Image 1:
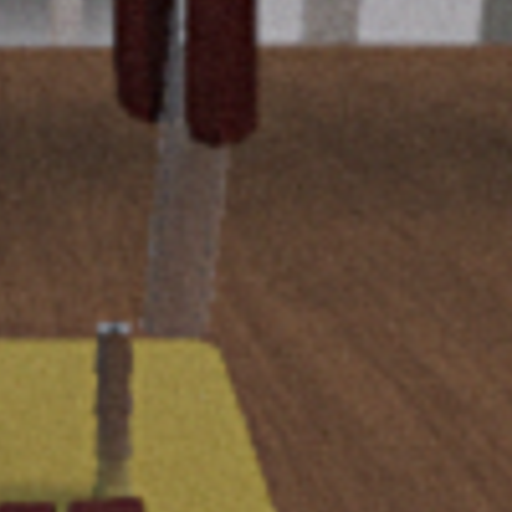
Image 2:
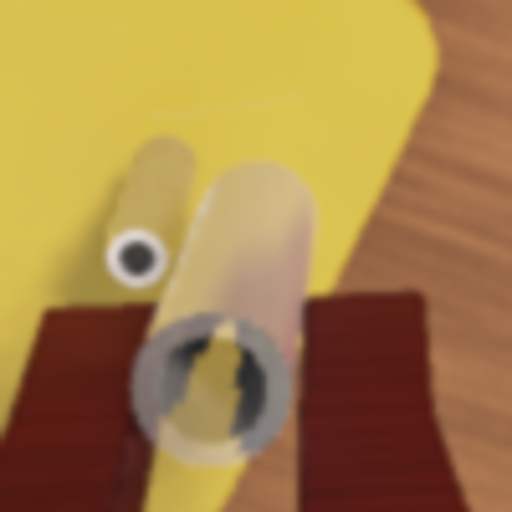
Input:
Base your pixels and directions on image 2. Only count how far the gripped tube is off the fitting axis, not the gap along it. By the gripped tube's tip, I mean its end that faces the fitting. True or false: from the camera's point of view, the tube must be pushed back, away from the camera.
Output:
True
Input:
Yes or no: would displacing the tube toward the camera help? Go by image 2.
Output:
No
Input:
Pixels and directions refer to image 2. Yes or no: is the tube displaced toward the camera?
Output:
Yes
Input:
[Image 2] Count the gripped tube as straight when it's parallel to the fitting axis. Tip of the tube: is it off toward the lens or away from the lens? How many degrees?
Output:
Away from the lens, 5.3°
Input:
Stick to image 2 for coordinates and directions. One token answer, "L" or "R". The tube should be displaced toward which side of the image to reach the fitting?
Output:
L
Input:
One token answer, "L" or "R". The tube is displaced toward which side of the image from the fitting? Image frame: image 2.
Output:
R
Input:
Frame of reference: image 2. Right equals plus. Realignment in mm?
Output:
-8 mm
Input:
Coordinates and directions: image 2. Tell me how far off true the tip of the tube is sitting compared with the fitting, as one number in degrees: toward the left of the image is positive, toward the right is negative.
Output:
-1.9°
